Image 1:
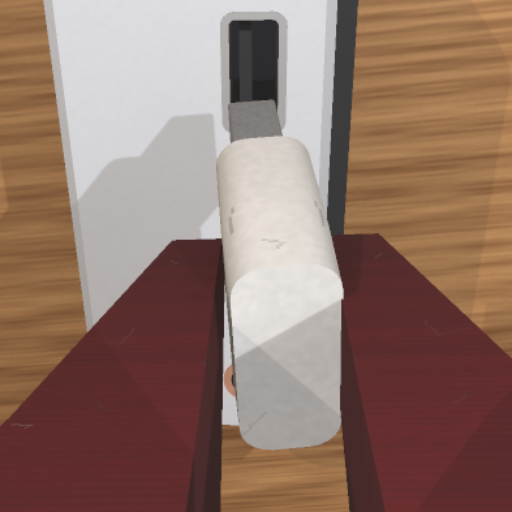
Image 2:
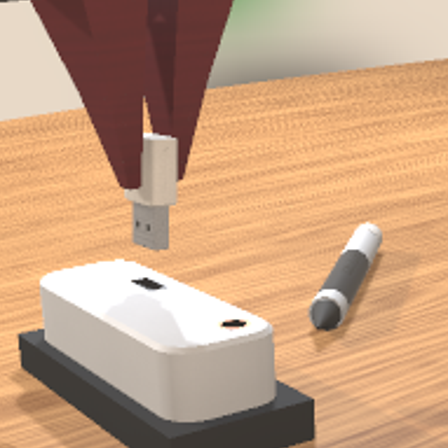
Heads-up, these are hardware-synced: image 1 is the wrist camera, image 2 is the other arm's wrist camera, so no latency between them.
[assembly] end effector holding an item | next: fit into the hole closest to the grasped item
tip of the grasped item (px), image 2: (150, 246)
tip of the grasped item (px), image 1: (253, 154)
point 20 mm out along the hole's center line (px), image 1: (253, 173)
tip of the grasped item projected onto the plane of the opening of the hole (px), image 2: (153, 286)
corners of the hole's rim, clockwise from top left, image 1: (228, 19), (279, 19), (277, 127), (230, 127)
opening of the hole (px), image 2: (148, 284)
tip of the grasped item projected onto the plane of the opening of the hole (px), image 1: (253, 101)

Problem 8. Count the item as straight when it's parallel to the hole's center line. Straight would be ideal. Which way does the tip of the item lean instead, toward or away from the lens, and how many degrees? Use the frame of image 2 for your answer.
Toward the lens, 2.4°

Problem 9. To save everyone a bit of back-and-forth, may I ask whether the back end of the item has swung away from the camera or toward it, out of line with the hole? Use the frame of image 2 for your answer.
Away

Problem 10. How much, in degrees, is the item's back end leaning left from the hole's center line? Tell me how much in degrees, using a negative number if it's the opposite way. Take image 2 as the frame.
-4.2

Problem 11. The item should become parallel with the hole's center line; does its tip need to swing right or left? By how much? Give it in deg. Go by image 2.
4.2 degrees right
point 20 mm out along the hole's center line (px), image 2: (142, 212)

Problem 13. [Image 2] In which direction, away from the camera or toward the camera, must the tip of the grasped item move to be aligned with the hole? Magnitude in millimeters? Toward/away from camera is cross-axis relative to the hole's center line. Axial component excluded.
3 mm away

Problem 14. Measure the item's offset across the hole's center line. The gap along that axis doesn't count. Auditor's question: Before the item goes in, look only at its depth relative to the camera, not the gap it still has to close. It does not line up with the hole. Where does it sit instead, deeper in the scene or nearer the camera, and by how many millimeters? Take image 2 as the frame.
Nearer the camera, 3 mm
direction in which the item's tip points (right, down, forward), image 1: [-0.06, -0.52, 0.85]

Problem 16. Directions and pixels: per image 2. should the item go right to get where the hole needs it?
no
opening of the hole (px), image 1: (253, 75)
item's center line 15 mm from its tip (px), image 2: (150, 190)
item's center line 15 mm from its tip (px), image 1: (268, 243)
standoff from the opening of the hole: 11 mm
